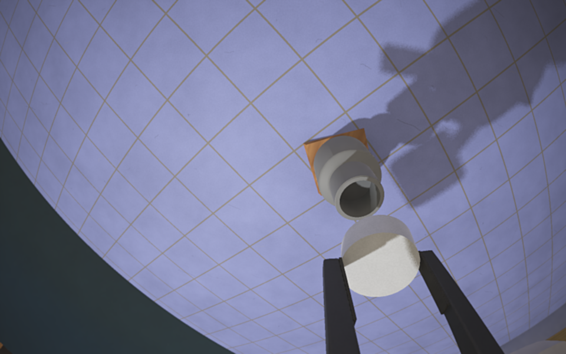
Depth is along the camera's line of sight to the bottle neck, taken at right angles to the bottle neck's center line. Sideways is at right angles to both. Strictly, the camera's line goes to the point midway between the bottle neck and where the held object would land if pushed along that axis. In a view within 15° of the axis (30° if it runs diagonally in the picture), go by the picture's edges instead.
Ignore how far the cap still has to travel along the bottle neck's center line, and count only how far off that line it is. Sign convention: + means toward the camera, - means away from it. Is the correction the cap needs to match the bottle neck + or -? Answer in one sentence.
The correction is +.
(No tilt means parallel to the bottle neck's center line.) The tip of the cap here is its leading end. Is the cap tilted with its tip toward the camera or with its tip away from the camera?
It's tilted 12° with its tip away from the camera.
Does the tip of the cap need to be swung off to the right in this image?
No.
